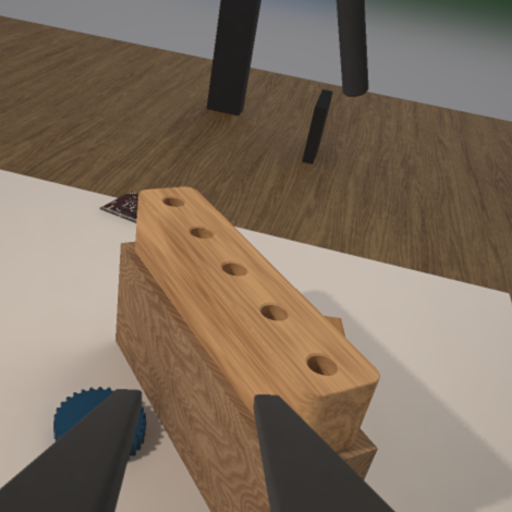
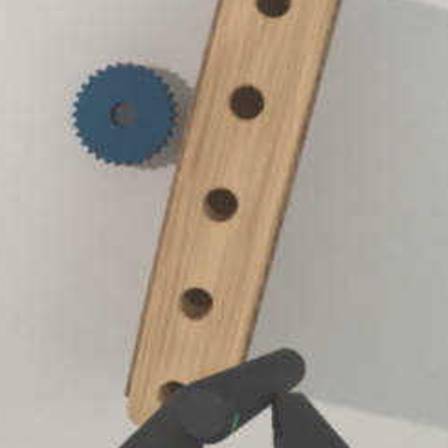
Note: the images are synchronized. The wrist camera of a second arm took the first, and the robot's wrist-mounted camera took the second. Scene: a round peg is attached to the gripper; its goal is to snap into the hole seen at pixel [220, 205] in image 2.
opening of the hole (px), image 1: [235, 268]
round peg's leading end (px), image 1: [355, 94]
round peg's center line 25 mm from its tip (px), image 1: [351, 22]
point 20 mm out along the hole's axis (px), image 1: [242, 230]
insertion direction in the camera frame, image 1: [-0.13, 0.80, 0.58]
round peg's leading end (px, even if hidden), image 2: [286, 368]
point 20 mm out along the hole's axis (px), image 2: [218, 213]
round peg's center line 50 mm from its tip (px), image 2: [236, 395]
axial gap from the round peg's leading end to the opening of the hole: 87.1 mm
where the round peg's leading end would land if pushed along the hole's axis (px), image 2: [275, 283]
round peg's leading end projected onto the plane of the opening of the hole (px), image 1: [304, 285]

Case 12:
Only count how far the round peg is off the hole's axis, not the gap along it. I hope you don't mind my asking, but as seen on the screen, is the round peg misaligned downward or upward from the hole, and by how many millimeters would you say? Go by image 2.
Downward, 27.5 mm

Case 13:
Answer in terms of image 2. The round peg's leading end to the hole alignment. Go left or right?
left

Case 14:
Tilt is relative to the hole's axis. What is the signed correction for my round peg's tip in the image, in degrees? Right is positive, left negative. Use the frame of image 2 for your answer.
-12°

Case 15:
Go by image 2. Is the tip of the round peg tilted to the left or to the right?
The tip is tilted to the right.

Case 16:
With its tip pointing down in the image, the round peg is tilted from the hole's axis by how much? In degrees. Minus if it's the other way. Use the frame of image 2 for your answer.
14

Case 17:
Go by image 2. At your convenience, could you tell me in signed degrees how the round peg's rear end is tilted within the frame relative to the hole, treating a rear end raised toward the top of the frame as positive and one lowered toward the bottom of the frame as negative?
+14°

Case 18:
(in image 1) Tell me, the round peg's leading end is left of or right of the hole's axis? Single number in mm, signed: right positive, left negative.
33.3

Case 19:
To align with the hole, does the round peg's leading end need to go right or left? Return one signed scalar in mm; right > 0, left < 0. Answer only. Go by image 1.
-33.3
